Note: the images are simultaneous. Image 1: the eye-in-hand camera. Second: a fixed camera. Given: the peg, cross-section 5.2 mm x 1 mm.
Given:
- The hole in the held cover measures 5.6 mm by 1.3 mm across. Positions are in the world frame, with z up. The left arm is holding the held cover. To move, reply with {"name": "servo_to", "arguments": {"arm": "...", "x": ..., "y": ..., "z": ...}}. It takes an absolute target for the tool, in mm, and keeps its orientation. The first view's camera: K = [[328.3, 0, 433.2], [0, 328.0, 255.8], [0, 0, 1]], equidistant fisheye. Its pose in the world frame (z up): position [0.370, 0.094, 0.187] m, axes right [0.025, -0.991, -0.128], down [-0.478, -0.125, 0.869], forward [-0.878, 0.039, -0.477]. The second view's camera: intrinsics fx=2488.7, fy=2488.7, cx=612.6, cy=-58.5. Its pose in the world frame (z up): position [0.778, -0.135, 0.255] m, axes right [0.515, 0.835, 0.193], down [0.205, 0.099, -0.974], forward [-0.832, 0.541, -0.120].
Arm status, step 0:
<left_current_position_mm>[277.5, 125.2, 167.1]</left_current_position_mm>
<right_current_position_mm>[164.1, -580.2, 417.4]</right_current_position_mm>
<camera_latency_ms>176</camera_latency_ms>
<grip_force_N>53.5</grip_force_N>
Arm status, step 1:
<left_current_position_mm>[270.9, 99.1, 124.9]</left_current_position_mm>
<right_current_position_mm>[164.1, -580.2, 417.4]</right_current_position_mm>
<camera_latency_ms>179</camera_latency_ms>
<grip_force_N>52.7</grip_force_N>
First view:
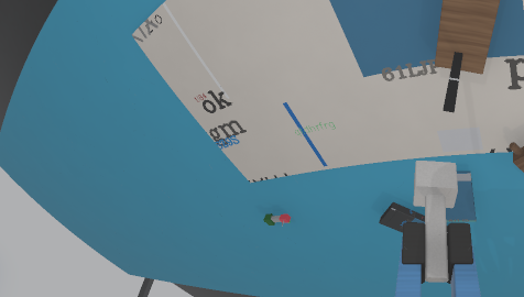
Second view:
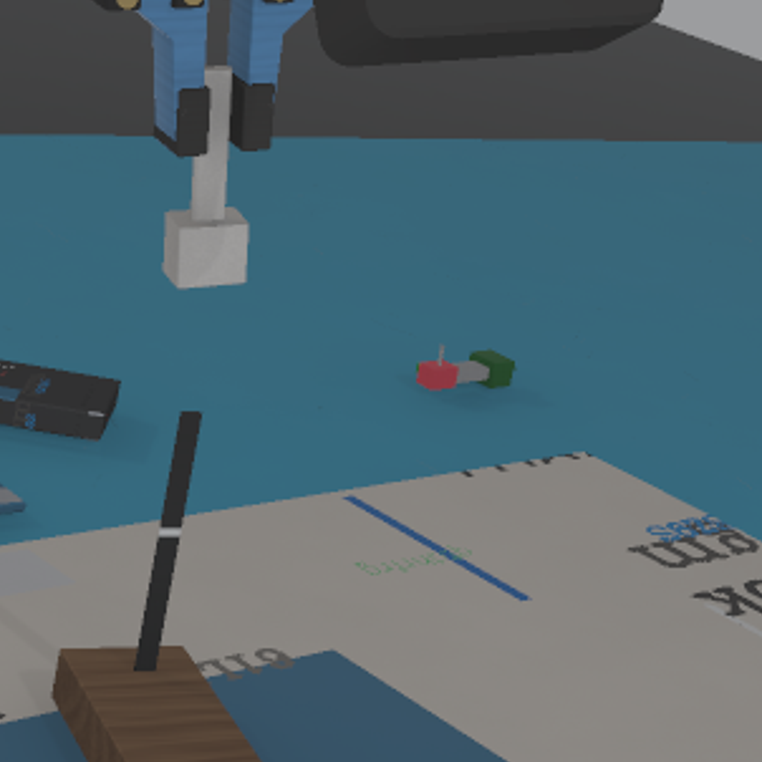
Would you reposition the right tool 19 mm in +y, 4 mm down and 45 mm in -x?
{"name": "servo_to", "arguments": {"arm": "right", "x": 119.1, "y": -561.2, "z": 413.4}}
